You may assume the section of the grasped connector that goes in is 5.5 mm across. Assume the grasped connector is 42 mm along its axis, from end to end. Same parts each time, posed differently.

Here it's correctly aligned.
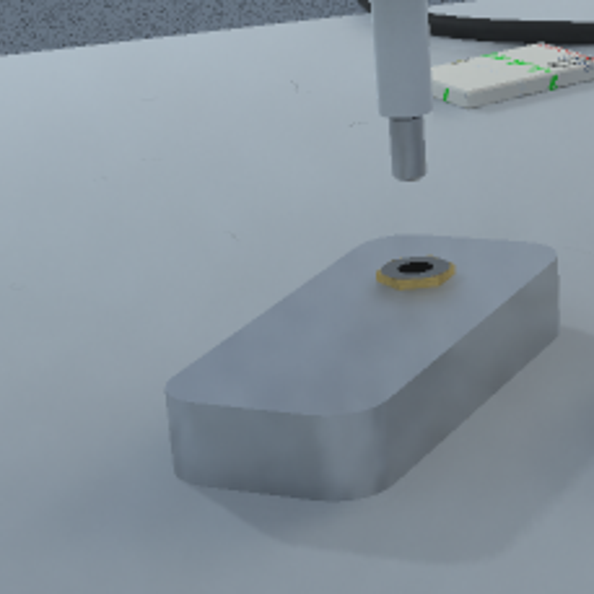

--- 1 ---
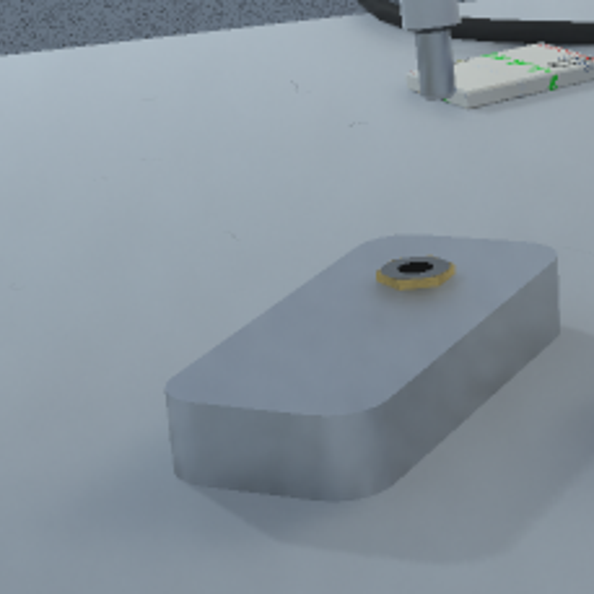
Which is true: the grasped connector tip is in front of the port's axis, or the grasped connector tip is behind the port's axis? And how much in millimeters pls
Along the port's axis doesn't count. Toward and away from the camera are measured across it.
7.8 mm in front

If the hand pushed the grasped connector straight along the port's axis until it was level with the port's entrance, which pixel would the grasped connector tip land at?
x=449, y=281

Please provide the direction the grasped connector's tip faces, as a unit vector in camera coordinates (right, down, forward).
[0.13, 0.96, 0.26]
